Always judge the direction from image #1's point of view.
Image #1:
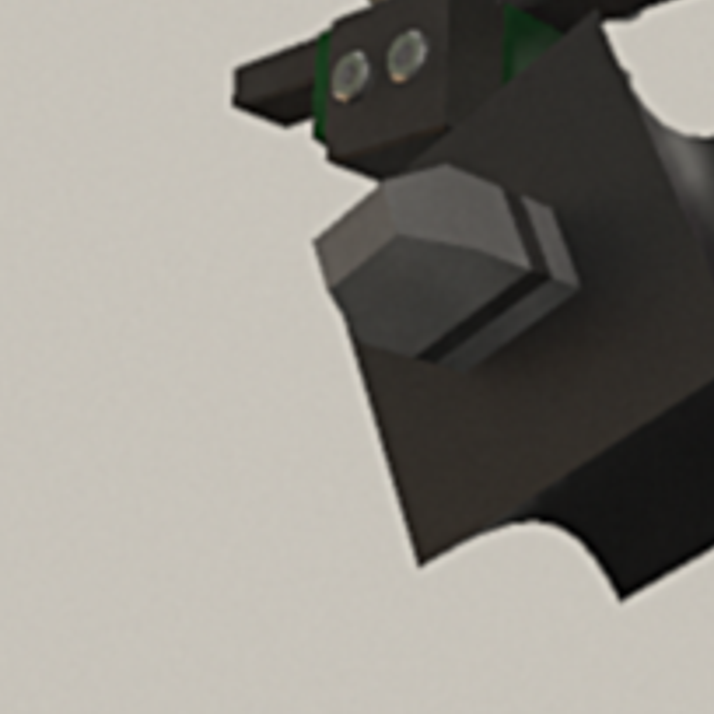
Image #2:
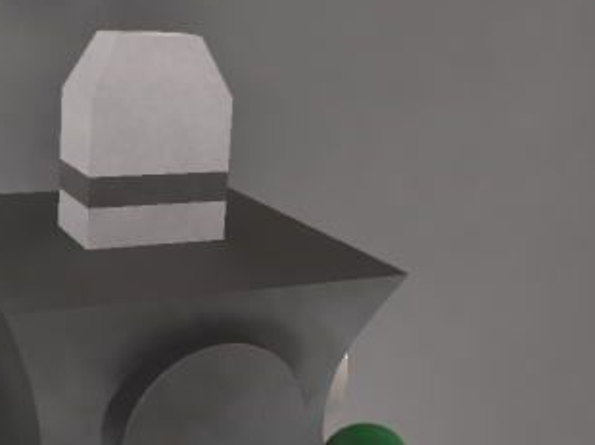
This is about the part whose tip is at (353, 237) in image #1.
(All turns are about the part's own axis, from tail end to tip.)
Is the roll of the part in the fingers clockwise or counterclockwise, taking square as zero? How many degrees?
24 degrees counterclockwise
